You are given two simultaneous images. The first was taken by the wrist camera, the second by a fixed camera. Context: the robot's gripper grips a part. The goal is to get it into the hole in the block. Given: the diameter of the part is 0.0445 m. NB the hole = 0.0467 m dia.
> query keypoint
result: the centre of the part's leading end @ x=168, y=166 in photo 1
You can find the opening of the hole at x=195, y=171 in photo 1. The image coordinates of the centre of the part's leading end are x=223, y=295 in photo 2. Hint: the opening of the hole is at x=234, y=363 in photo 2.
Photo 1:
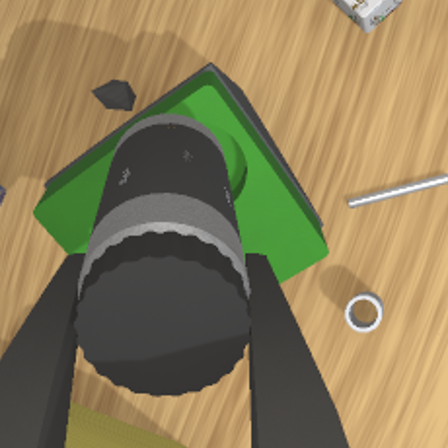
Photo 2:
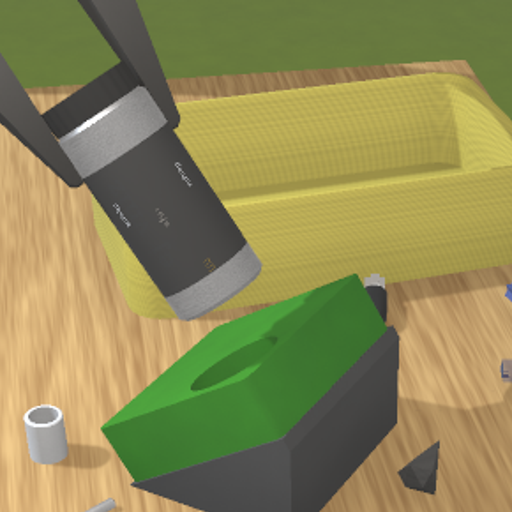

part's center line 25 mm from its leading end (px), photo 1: x=167, y=192
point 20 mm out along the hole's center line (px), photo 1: x=193, y=188
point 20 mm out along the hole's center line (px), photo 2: x=211, y=326
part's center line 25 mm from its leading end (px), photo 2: x=191, y=247
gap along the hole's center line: 32 mm
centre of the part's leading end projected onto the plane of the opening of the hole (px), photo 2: x=258, y=354
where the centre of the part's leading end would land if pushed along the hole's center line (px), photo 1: x=174, y=141
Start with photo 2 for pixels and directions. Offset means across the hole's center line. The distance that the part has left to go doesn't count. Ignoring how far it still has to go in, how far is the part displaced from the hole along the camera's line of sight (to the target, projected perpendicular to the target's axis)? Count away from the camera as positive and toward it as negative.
-12 mm
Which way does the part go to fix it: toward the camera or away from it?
Away from the camera, 12 mm.
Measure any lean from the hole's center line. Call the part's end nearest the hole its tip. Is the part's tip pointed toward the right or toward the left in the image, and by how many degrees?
Toward the right, 3°
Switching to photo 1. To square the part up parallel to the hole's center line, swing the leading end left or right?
right
